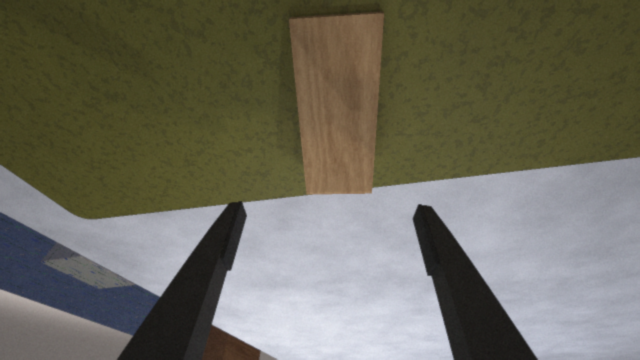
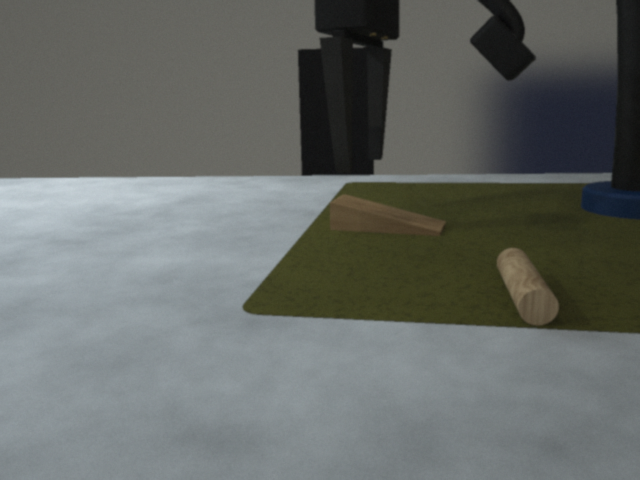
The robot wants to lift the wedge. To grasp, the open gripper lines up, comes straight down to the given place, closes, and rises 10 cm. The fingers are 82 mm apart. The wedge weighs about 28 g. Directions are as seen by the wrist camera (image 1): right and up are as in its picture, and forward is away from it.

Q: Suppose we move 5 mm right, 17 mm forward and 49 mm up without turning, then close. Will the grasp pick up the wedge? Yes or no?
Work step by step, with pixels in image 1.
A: Open fingertips: (262, 116) and (412, 116)
Their height above the table: 4 mm
Way in: clear.
The fingers overlap it by 11 mm from their tips.
Width at the pads: 39 mm
Once gripped, the pads press on it head-on.
Weight: about 28 g
Center of mass: (337, 134), 9 mm horizontally from the middle of where it's gripped
The pads can hold that.
Answer: Yes
